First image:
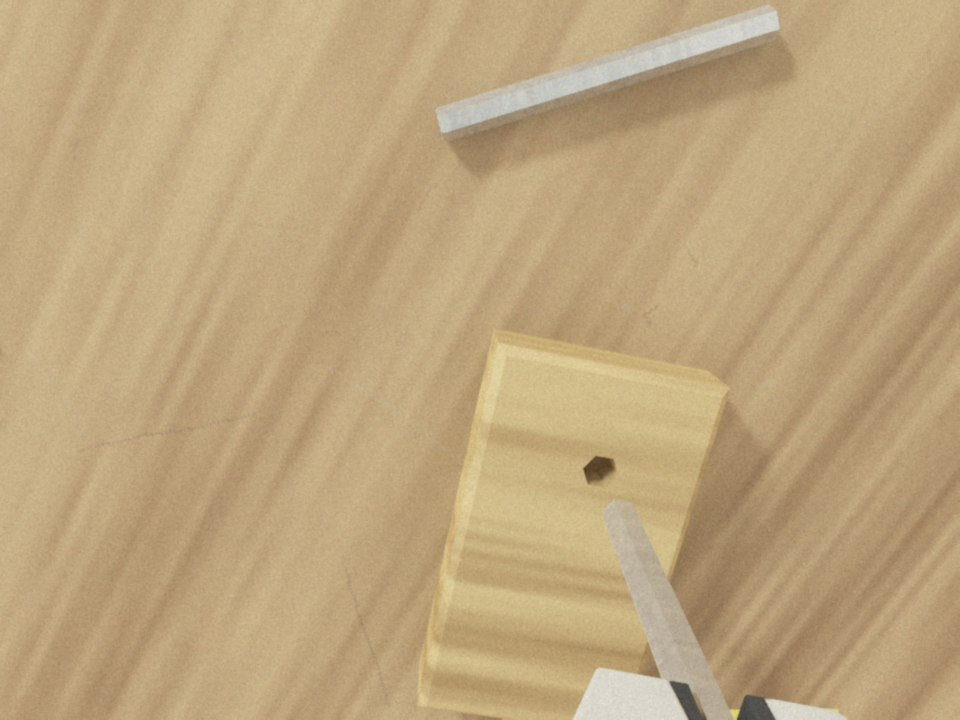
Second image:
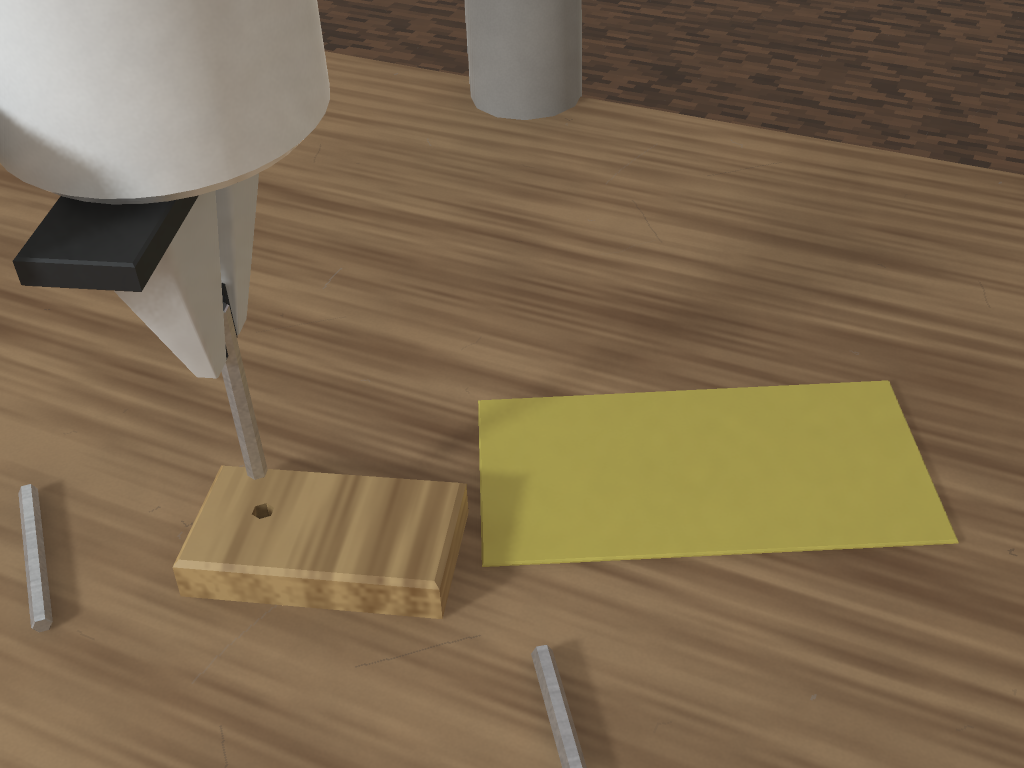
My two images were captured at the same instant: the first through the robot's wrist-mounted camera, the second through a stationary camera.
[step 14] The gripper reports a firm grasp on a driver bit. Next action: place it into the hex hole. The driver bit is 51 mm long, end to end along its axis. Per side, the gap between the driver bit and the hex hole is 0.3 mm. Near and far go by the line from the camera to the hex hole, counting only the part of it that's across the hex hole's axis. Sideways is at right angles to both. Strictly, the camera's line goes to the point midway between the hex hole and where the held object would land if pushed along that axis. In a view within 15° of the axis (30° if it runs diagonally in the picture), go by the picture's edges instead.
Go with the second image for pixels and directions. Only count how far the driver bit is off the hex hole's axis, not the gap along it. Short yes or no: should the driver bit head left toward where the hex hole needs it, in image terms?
Yes
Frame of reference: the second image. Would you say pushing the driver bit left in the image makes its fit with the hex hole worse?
No
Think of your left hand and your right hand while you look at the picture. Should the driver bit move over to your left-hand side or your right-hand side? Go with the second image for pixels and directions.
It should move over to the left-hand side.
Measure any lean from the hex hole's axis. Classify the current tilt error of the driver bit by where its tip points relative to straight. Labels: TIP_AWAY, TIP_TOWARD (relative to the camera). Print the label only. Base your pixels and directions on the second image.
TIP_AWAY
